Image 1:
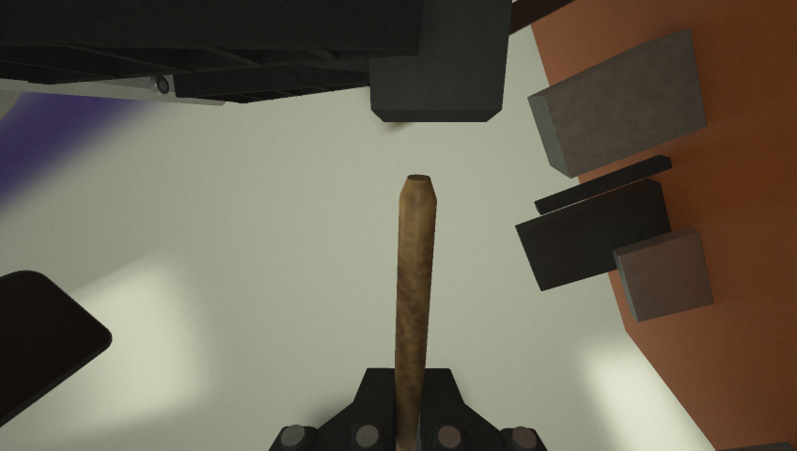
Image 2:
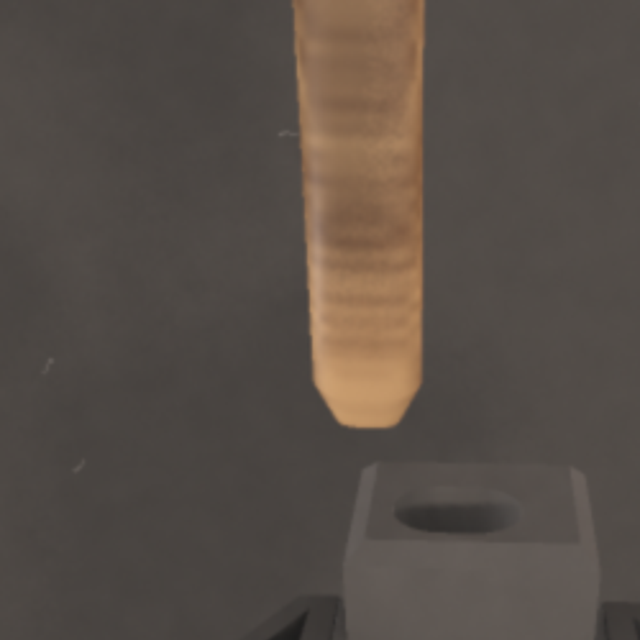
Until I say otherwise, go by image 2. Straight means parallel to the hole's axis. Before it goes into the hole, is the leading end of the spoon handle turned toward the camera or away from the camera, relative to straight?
away
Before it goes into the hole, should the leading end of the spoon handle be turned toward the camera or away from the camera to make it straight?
toward
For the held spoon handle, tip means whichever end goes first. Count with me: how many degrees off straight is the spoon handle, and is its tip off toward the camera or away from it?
2 degrees, away from the camera.
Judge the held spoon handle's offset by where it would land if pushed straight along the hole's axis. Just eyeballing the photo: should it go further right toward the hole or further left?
It should go further right.
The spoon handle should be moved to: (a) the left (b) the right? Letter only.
b
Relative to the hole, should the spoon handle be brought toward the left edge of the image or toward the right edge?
It should be brought toward the right edge.
